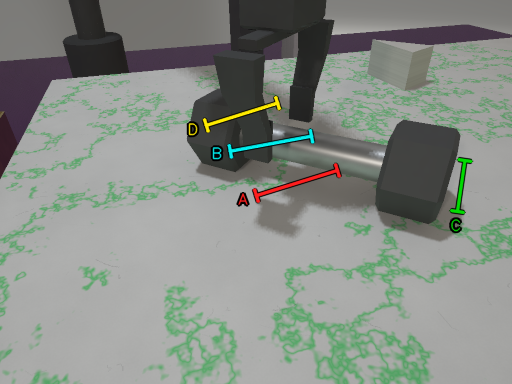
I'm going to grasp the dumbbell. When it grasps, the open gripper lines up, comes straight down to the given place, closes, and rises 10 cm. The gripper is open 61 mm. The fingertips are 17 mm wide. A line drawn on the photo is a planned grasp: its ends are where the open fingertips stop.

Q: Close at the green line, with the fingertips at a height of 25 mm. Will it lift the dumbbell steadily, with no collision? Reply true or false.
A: false
